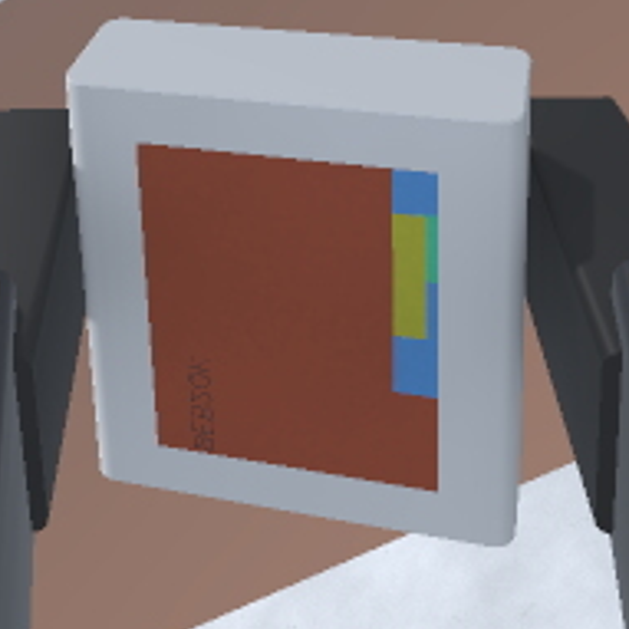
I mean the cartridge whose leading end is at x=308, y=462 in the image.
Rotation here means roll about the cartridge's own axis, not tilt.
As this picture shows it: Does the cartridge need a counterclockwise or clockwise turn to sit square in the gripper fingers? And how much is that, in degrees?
Counterclockwise, 13°
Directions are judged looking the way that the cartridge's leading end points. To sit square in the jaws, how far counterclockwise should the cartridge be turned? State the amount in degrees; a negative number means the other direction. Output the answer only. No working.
13
